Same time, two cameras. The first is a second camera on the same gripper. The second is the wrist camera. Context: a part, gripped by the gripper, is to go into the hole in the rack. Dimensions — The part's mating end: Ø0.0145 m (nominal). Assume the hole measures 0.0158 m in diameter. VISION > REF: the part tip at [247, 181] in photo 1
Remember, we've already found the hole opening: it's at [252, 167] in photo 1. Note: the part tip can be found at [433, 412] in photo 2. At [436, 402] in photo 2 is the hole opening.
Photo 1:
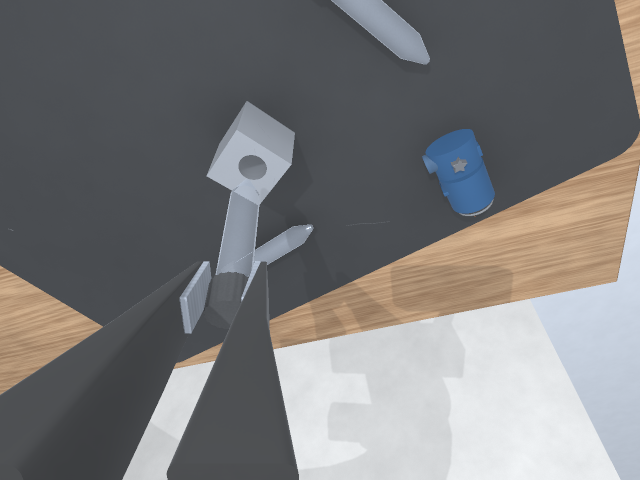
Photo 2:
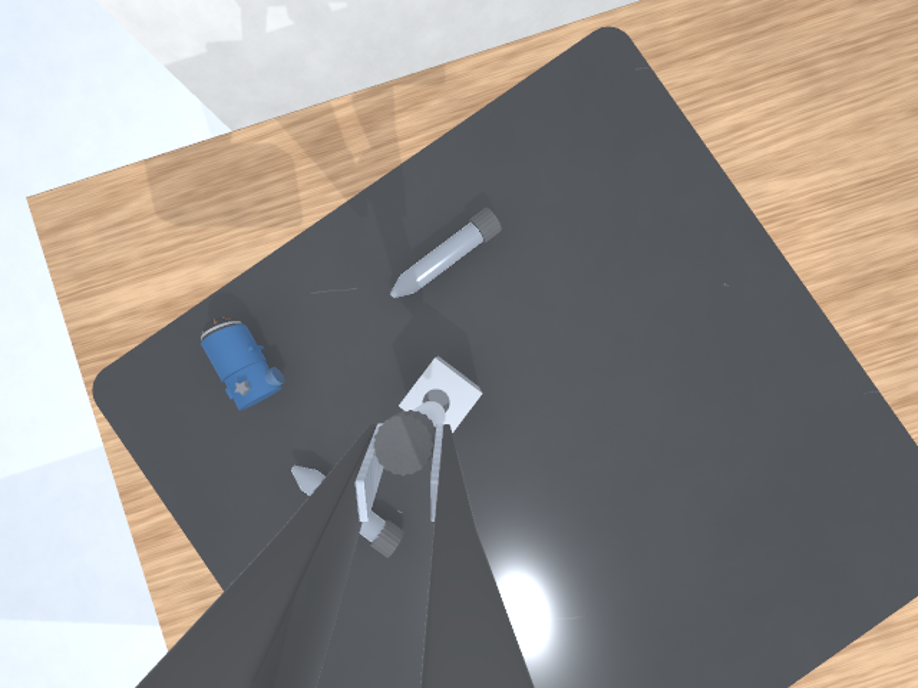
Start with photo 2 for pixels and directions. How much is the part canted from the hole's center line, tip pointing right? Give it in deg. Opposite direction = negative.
3

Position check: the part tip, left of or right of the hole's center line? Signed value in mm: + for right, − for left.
0

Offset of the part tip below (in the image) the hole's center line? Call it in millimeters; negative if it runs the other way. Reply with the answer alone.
3

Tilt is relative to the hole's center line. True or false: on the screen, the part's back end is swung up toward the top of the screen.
True

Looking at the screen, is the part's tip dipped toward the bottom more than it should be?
Yes
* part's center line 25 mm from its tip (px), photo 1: [243, 213]
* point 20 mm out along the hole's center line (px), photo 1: [247, 187]
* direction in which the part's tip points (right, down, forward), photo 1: [-0.04, -0.69, 0.72]
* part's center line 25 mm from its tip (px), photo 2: [427, 419]
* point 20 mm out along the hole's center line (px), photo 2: [433, 408]
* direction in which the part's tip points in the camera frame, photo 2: [0.04, 0.07, 1.00]
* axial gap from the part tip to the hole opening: 18 mm
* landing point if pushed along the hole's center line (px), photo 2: [436, 407]
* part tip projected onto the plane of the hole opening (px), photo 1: [252, 163]
